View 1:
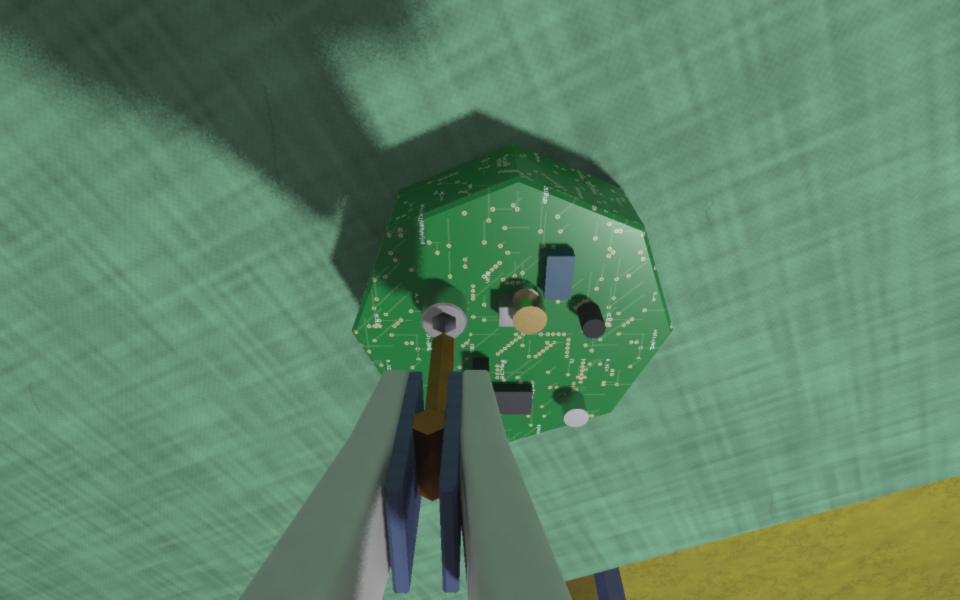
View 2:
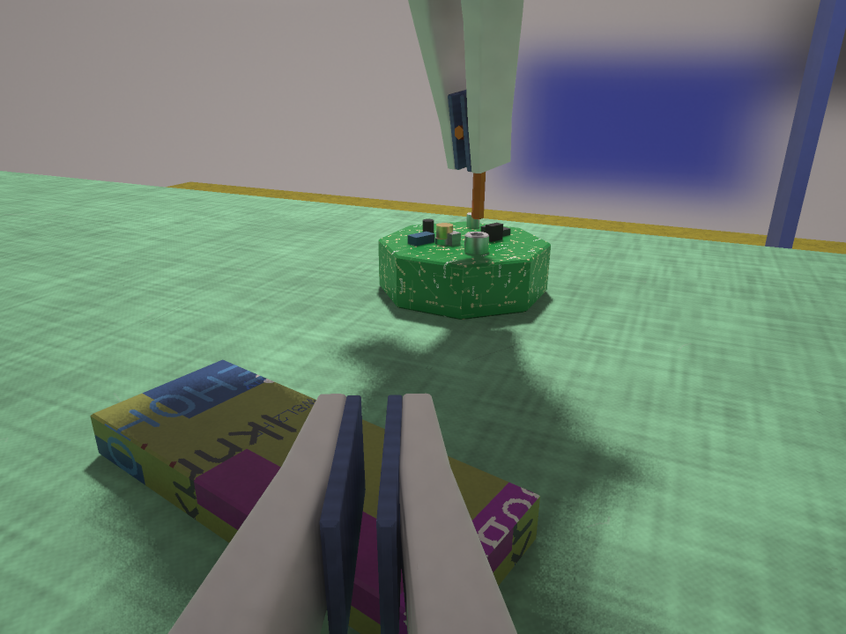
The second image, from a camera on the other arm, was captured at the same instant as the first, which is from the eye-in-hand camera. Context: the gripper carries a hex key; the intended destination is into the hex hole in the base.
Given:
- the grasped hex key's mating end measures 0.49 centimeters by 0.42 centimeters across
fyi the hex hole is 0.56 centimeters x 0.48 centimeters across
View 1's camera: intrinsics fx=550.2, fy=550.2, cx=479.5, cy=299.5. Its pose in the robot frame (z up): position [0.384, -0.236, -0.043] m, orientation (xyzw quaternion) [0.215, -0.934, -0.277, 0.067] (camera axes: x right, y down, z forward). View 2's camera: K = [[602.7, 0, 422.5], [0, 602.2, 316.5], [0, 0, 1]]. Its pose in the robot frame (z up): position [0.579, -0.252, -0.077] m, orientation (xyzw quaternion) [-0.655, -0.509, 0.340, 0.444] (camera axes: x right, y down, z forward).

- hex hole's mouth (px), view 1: (444, 323)
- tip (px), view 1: (443, 342)
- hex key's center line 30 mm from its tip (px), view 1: (433, 463)
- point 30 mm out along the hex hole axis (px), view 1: (435, 432)
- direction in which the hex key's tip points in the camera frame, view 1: [-0.01, -0.55, 0.84]
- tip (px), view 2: (477, 218)
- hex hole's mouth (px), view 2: (477, 234)
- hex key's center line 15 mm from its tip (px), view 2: (479, 179)
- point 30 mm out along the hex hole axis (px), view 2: (480, 155)
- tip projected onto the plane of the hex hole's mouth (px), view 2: (476, 234)
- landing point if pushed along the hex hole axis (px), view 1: (445, 323)

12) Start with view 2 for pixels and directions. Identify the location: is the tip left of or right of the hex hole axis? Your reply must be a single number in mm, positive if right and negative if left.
-0.1

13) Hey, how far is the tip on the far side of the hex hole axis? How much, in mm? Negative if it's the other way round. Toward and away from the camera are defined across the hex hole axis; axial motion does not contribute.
0.2
